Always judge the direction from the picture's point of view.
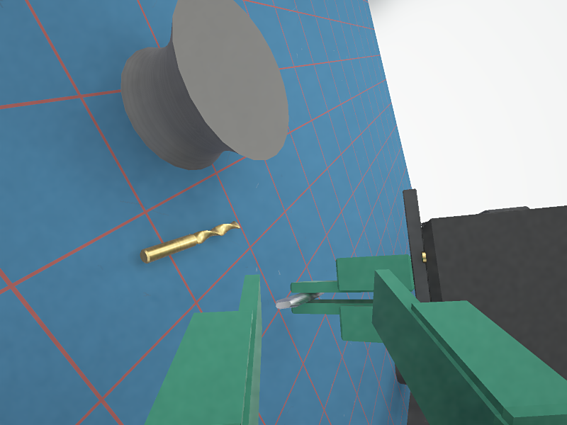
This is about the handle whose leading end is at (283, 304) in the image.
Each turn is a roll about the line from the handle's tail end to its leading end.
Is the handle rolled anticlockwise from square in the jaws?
Yes

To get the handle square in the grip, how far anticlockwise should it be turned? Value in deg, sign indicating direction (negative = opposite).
-7
